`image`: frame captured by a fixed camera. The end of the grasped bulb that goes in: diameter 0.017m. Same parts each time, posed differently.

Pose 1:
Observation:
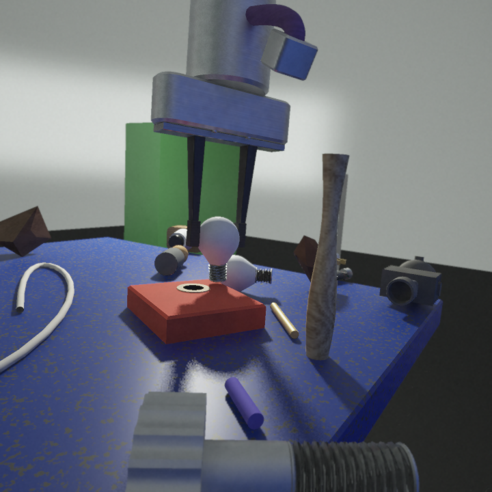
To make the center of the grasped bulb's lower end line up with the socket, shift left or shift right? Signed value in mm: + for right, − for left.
-21

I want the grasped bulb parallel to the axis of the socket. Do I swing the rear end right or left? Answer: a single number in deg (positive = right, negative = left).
3

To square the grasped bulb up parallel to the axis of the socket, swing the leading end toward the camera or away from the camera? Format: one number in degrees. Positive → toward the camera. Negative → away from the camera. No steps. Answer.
7
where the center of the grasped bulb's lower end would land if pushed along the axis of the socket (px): (217, 282)
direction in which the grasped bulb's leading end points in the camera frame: [-0.03, 0.96, 0.28]

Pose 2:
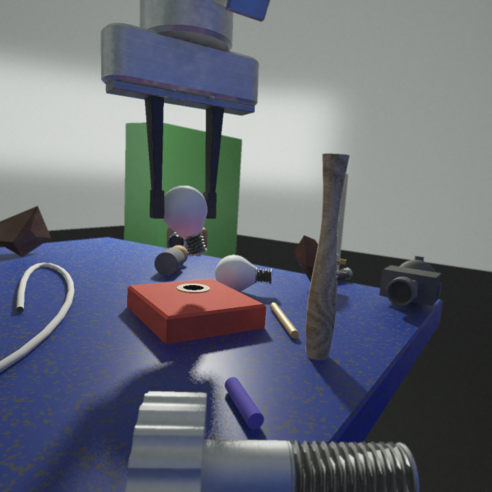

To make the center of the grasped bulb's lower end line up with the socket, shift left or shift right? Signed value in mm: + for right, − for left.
-3

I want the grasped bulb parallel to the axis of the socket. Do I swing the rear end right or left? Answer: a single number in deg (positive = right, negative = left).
19

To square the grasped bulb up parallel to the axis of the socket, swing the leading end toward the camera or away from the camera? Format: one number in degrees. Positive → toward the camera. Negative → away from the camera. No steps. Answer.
-4
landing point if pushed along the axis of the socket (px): (196, 289)
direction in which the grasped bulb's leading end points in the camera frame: [0.28, 0.95, 0.14]

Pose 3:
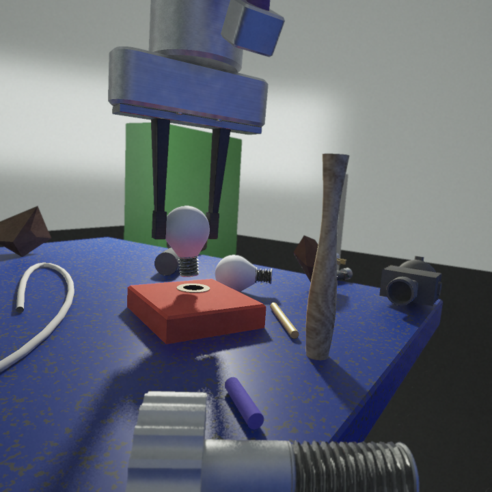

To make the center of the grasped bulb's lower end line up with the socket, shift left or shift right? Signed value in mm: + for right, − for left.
4

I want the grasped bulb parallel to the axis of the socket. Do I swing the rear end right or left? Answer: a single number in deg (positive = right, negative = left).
6

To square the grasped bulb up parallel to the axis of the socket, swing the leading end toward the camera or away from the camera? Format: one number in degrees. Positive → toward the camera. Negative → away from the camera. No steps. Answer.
-2
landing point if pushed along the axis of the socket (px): (188, 289)
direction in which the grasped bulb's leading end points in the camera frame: [0.04, 0.99, 0.15]
